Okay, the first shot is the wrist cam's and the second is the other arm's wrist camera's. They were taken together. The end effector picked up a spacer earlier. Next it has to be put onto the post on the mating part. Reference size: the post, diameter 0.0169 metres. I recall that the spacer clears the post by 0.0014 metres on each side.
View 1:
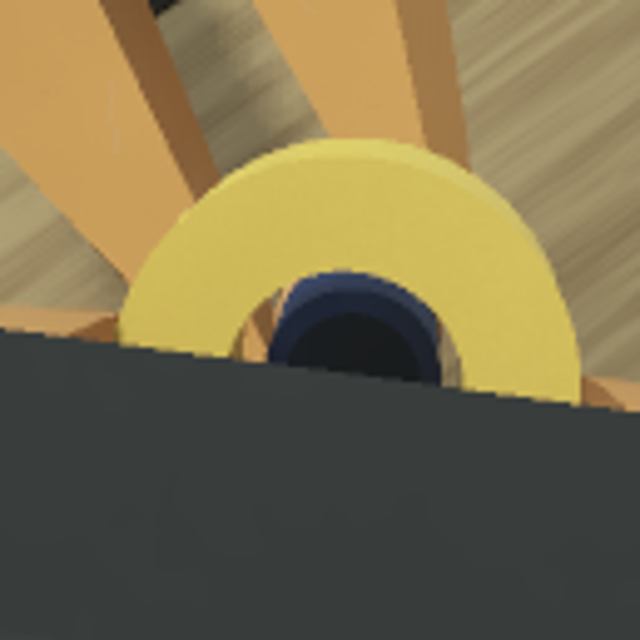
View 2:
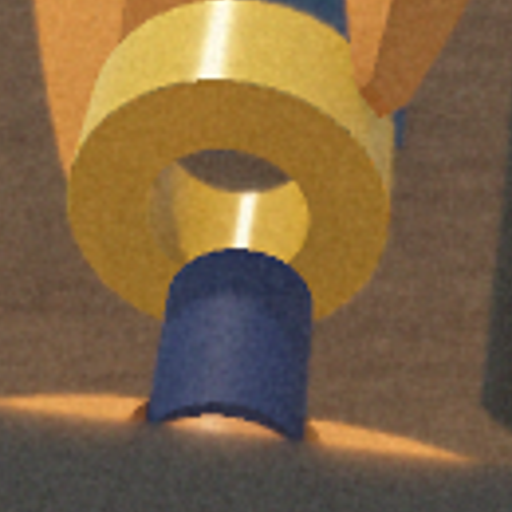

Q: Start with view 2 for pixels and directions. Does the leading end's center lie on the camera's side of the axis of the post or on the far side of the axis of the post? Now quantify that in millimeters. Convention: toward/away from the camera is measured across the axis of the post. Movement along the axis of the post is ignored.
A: camera's side, 3.5 mm
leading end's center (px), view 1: (352, 351)
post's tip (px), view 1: (351, 381)
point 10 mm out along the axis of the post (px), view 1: (349, 402)
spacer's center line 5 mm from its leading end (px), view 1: (350, 362)
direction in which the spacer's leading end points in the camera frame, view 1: [0.04, -0.09, 0.99]
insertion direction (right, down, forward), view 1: [0.02, -0.09, 1.00]
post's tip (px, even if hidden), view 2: (241, 294)
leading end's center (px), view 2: (226, 216)
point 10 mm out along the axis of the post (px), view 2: (247, 241)
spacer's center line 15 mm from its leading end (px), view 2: (238, 143)
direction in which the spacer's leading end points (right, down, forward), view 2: [-0.10, 0.65, -0.76]
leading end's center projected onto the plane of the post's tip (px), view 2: (219, 268)
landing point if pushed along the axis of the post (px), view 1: (355, 333)
